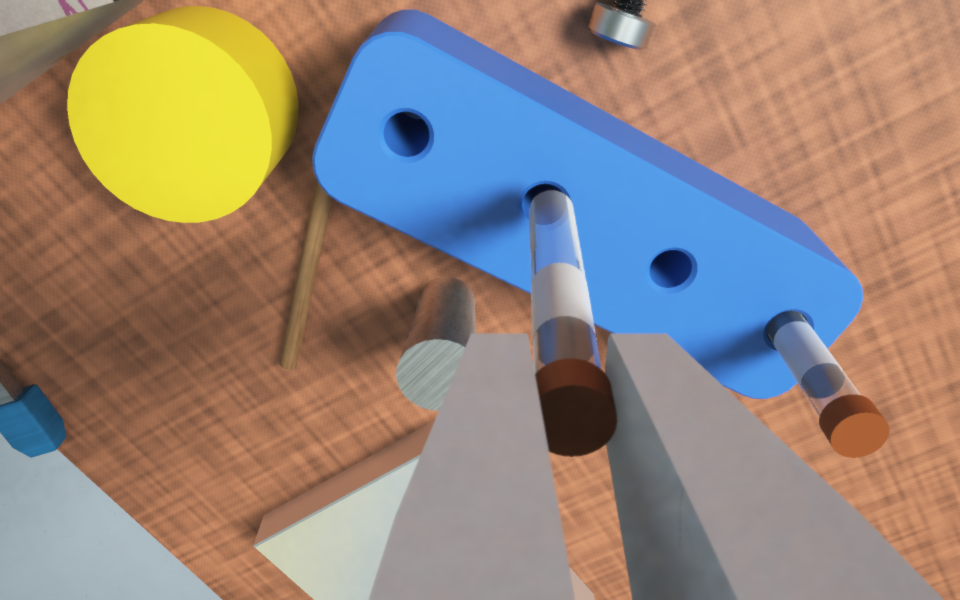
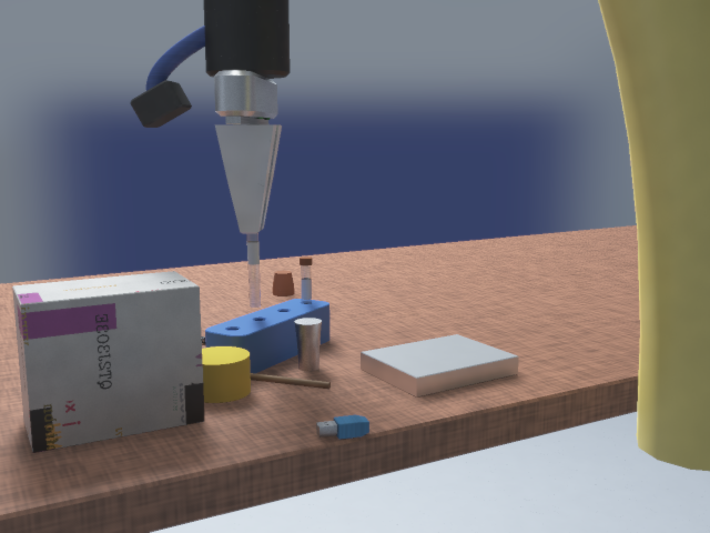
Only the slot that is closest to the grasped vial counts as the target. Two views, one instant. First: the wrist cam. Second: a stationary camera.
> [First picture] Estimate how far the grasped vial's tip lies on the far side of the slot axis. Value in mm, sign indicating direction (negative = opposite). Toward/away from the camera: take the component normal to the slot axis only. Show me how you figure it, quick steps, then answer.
The first picture: tip at (551, 209), slot at (544, 206)
The second picture: tip at (255, 306), slot at (259, 319)
Let g be the gap along the axis, d the offset away from the first picture's camera, and s the offset to the right in the first picture
s ≈ 1.3 mm
In the first picture it looks 1.0 mm out along the axis: 0.37 g + 0.93 d - 0.01 s = 1.0
In the second picture it looks 10.7 mm out along the axis: 0.97 g + 0.01 d + 0.25 s = 10.7
Solving: g = 10.7 mm, d = -3.2 mm
Final answer: -3.2
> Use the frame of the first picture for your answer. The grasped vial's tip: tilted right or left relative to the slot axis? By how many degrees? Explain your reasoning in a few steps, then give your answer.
Tip at (551, 209)
50 mm back along its center line: (562, 326)
If it were straight, that would be at (573, 327)
The difference has a component of 10.7 px left
At about 6.36 px/mm, that's 10.7 / 6.36 = 1.7 mm
Its rear end leans asin(1.7 / 50) = 2° that way, so its tip points right
Final answer: 2 degrees right
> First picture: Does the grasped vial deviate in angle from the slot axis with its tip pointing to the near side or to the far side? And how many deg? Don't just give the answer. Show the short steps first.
If it were straight, the grasped vial would be seen about 22° from end-on
It's seen about 22° from end-on
Its rear end leans 22 - 22 = 0°
Final answer: 0 degrees
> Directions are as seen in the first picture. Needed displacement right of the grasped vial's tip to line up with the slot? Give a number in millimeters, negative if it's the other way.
-1.3
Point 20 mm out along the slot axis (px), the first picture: (550, 241)
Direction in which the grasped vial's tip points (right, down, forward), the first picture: [0.05, -0.47, 0.88]
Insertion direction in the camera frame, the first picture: [0.01, -0.48, 0.88]
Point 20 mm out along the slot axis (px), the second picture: (258, 295)
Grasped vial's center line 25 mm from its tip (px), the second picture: (254, 277)
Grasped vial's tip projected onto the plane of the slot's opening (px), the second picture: (255, 318)
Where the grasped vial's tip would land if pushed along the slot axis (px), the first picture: (547, 192)
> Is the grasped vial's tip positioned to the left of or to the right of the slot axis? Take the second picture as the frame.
Left
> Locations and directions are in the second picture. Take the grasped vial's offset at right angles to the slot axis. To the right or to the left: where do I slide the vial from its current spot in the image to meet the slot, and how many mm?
To the right, 3.3 mm
